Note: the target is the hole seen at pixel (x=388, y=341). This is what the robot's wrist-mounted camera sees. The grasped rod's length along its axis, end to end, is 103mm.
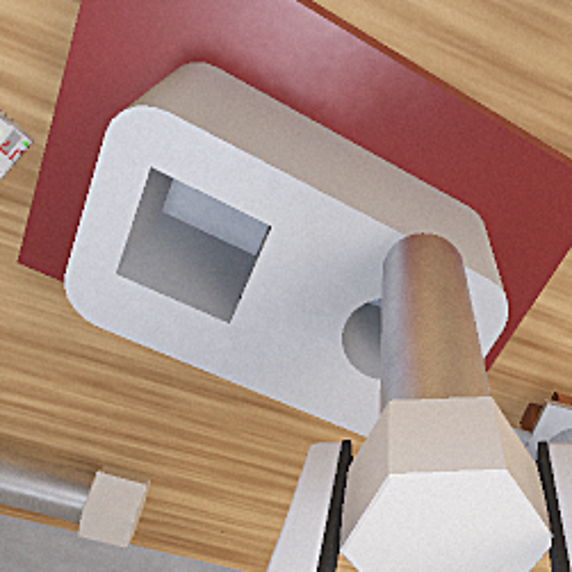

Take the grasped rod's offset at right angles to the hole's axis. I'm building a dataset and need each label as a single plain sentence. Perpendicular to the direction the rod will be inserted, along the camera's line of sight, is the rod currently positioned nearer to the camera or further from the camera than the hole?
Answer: It is positioned nearer to the camera.
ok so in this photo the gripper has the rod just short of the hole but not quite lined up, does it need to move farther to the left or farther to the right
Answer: farther to the left
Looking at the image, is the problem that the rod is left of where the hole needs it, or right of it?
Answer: It's right of it.
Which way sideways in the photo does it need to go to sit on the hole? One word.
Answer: left
